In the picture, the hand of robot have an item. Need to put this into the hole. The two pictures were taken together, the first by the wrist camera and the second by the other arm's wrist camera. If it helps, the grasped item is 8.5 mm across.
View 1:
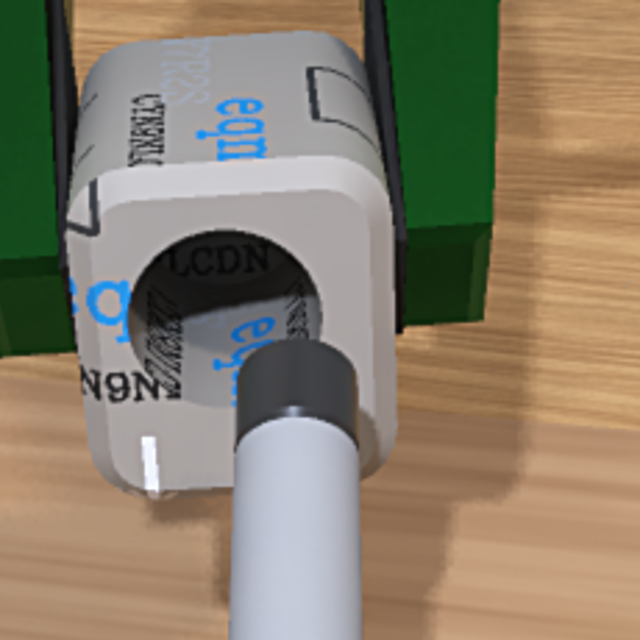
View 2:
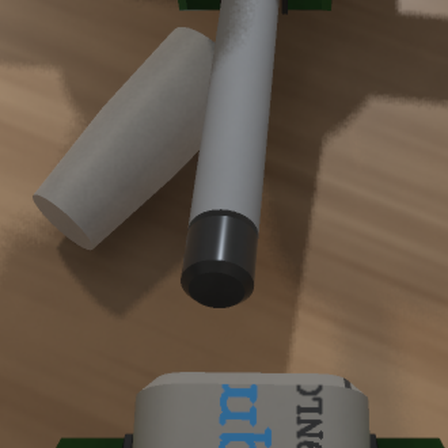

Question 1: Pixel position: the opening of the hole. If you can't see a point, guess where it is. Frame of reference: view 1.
(224, 321)
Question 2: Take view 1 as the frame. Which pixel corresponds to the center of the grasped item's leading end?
(297, 373)
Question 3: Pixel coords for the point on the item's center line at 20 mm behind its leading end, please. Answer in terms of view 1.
(295, 586)
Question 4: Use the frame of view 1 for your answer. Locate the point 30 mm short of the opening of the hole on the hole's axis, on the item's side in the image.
(229, 525)
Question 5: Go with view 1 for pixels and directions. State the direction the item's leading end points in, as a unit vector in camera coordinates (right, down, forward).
[0.02, -0.77, 0.64]
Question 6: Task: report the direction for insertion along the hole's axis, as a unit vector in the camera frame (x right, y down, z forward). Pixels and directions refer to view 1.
[-0.01, -0.56, 0.83]
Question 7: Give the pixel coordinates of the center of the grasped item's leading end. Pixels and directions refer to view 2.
(216, 290)
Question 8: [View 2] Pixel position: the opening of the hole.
(259, 403)
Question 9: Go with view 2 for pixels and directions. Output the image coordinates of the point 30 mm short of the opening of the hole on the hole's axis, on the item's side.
(262, 167)
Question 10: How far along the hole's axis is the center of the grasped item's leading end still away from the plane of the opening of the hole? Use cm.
1.27 cm
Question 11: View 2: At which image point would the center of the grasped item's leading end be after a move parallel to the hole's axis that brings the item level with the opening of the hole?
(213, 397)
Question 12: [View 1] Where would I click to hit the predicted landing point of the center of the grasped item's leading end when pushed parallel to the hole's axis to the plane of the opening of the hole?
(290, 295)
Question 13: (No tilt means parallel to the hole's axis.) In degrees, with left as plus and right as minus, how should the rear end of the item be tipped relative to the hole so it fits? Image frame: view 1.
-3°
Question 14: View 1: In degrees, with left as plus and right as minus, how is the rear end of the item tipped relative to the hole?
+3°
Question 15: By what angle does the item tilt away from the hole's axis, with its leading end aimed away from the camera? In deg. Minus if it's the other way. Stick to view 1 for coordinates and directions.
-16
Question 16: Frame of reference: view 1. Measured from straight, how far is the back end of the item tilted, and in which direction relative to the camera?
16°, away from the camera
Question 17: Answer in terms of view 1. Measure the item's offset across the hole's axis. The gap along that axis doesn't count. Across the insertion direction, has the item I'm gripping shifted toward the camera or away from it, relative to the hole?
It has shifted toward the camera.
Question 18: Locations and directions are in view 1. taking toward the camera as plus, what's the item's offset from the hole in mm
+1.8 mm
